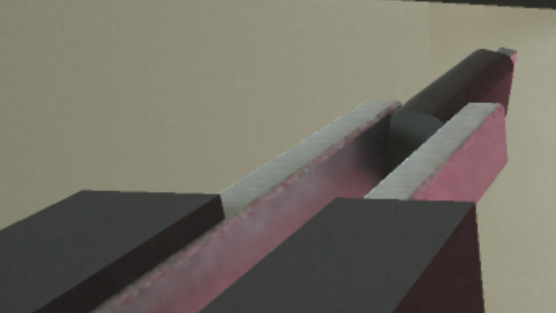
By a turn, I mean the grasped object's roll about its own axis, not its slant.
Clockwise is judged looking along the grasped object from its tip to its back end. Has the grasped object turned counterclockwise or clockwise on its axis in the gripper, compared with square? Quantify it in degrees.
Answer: 11.8 degrees counterclockwise
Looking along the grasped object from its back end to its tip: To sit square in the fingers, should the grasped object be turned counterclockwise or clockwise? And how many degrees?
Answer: 11.8 degrees counterclockwise
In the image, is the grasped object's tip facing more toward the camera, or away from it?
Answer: Away
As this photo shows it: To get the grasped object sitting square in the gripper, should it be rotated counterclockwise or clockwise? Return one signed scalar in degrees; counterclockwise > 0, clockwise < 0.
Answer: 11.8
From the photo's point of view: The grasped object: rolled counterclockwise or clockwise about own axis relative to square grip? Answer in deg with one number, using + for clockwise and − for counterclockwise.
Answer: 11.8
